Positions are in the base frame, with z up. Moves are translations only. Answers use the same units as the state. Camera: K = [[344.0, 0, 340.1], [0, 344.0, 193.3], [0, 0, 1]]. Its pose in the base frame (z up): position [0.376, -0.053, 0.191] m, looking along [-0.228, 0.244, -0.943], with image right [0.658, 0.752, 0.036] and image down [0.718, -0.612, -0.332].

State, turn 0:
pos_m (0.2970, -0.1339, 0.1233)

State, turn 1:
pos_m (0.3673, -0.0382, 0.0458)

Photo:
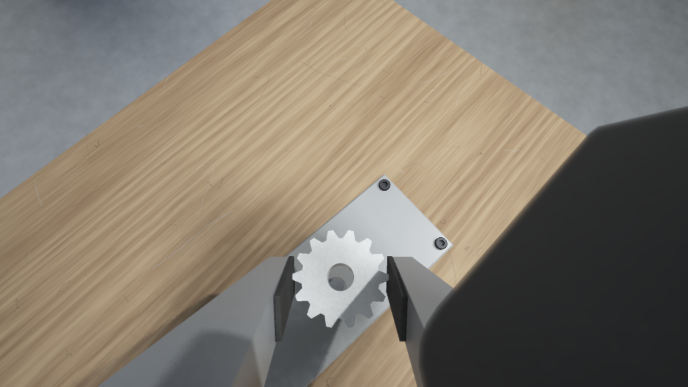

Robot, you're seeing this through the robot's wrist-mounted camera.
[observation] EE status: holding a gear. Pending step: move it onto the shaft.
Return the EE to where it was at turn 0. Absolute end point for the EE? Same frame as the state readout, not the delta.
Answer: (0.2970, -0.1339, 0.1233)
